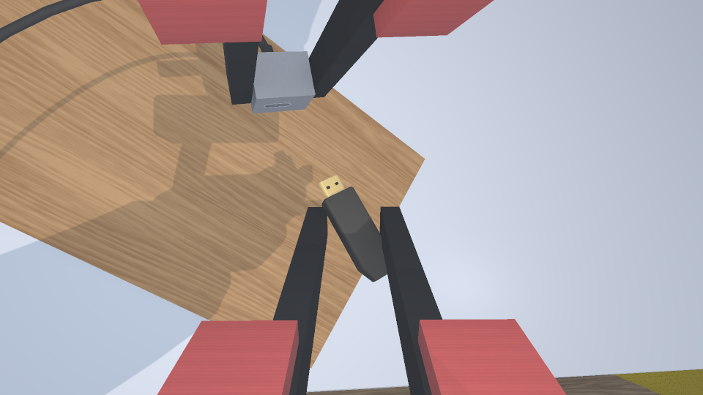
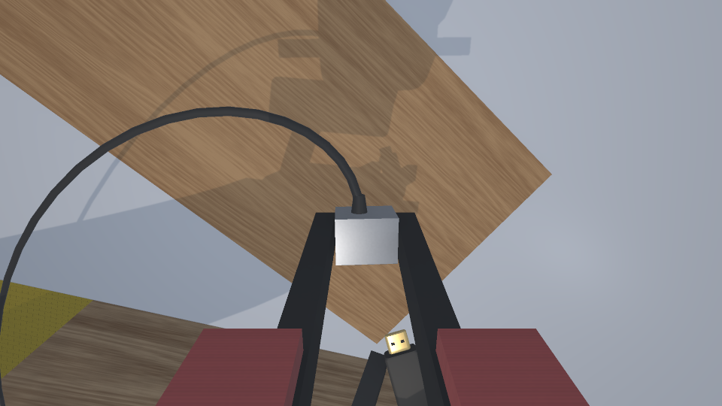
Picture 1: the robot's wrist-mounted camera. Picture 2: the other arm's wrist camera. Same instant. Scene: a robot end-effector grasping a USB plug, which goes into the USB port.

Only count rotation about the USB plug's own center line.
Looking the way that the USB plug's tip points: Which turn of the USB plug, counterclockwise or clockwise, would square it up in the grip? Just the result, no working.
counterclockwise

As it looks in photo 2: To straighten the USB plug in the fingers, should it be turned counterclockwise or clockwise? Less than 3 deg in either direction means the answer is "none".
clockwise

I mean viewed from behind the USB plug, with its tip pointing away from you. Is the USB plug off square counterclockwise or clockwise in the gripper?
clockwise

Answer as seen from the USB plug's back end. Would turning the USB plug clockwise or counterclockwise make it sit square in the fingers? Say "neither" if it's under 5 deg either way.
counterclockwise
